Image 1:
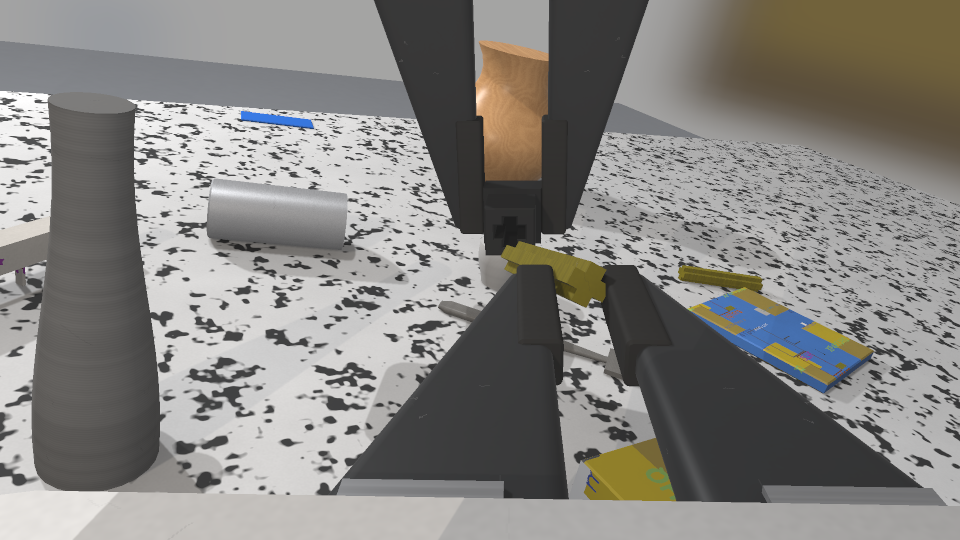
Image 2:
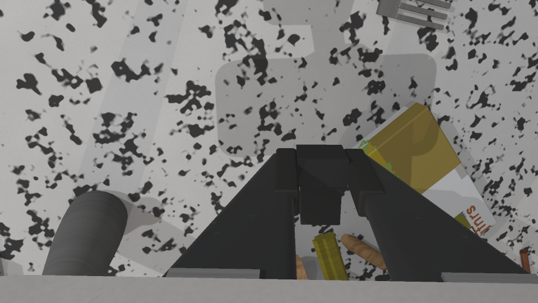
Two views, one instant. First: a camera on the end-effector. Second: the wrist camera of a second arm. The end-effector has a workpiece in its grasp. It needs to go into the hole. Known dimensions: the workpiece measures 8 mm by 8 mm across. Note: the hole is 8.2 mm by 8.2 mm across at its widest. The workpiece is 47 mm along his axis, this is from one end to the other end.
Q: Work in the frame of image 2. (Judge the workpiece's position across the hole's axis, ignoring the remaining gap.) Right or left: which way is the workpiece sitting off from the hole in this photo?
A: right
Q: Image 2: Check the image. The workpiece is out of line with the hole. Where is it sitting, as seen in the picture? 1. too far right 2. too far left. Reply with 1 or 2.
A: 1
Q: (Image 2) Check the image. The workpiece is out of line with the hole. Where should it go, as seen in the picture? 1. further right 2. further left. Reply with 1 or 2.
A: 2
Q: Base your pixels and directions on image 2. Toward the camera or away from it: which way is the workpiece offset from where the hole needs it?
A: Away
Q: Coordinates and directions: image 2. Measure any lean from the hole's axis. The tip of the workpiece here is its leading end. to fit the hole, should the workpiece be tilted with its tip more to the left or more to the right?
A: right
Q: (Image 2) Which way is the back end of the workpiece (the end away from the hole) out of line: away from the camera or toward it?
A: Toward it
